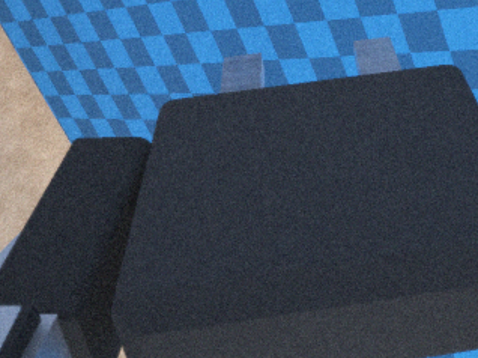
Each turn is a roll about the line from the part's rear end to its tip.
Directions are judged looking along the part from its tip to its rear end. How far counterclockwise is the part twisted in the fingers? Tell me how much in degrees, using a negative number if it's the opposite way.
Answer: -3
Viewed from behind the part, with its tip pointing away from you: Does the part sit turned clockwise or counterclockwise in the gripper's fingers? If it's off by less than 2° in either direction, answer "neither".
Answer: counterclockwise
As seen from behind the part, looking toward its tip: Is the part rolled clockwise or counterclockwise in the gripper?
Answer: counterclockwise
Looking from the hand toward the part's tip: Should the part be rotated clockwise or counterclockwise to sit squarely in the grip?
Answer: clockwise
